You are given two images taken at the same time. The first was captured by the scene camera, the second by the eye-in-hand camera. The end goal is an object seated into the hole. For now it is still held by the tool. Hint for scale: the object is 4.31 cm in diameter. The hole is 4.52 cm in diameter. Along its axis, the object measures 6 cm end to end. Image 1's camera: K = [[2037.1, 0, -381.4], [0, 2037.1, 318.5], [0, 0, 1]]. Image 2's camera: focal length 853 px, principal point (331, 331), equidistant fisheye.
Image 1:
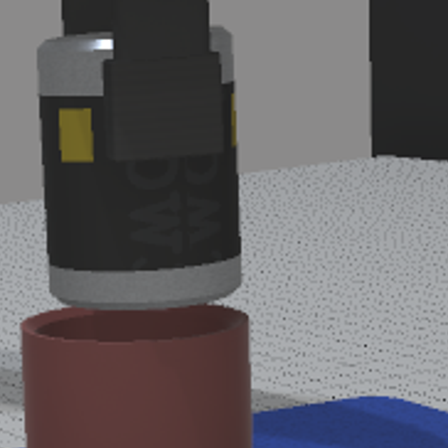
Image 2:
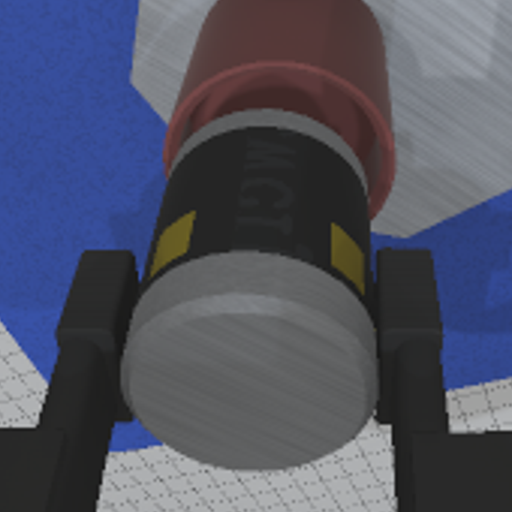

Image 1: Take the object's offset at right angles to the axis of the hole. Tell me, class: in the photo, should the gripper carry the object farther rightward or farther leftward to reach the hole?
It should carry it farther leftward.
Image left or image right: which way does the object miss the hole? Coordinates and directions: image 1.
Image right
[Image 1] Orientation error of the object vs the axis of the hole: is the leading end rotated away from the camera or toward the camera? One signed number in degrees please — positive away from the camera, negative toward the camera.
0
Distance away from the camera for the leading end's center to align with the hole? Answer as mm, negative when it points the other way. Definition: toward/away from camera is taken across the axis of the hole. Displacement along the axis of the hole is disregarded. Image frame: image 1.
1.5
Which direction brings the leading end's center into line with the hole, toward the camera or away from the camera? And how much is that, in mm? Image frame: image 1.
Away, 1.5 mm
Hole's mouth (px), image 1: (132, 320)
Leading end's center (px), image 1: (145, 294)
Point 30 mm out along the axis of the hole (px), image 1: (128, 192)
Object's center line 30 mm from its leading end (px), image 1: (138, 165)
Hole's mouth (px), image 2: (278, 165)
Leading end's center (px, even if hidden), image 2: (267, 191)
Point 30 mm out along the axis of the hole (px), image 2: (269, 251)
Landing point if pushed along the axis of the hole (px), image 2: (269, 175)
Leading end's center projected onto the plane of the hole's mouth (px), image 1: (145, 321)
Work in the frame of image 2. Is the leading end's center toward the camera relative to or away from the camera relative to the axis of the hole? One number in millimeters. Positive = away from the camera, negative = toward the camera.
2.8
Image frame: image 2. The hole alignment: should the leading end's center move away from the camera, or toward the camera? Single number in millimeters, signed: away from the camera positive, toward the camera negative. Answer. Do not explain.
-2.8
